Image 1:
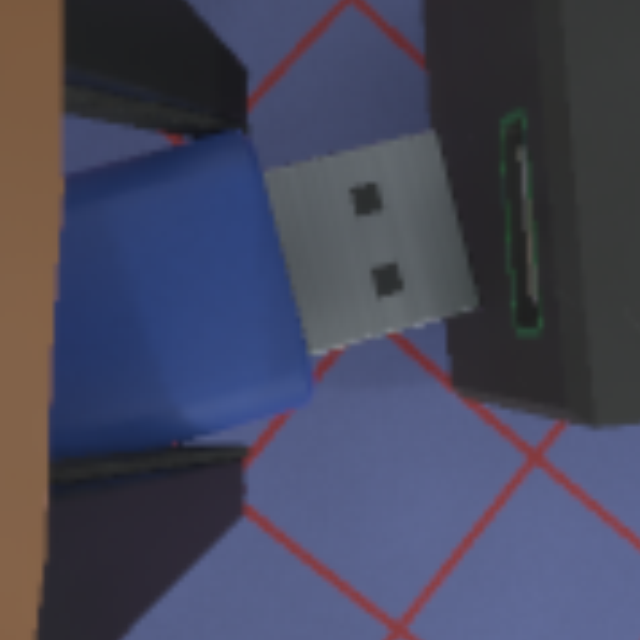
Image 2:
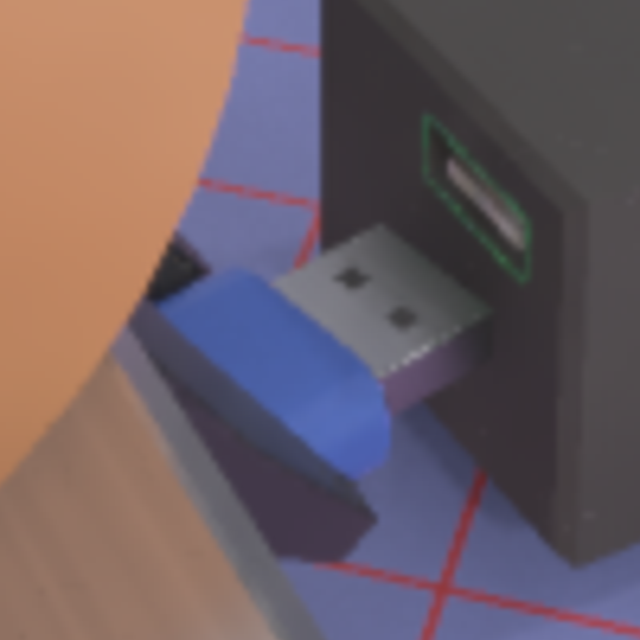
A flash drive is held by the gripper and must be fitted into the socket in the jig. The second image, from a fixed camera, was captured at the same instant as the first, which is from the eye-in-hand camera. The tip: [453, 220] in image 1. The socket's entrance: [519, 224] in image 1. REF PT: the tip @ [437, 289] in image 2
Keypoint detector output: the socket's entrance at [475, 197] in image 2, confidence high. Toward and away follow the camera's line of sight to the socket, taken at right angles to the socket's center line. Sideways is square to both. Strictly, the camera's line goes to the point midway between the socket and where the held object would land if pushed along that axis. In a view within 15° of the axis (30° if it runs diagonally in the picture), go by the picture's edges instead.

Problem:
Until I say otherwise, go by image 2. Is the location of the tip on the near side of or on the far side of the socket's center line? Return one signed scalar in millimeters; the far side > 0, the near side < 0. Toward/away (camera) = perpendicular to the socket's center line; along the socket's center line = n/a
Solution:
7
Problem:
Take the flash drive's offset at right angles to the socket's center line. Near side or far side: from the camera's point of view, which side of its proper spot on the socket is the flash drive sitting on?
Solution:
Far side
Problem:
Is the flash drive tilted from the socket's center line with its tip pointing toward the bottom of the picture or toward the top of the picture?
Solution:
up
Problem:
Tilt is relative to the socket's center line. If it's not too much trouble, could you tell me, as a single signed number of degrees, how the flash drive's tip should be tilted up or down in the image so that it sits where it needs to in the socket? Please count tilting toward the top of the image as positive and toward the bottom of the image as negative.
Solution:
-6.8°
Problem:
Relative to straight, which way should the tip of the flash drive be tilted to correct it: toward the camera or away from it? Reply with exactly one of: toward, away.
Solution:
toward
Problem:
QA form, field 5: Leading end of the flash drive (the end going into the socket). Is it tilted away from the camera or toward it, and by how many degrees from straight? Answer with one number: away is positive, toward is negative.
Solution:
7.5°
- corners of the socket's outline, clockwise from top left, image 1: [501, 128], [522, 116], [539, 327], [517, 327]
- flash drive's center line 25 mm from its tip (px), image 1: [84, 319]
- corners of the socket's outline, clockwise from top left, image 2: [427, 118], [525, 221], [523, 278], [426, 174]
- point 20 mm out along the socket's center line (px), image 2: [224, 290]
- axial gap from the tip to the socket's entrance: 2 mm
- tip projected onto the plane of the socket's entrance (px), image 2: [465, 279]
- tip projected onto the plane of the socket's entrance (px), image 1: [485, 218]
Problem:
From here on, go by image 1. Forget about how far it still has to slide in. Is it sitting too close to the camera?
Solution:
No
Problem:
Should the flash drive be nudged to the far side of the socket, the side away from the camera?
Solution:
No
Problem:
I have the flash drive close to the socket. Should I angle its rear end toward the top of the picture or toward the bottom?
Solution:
Top
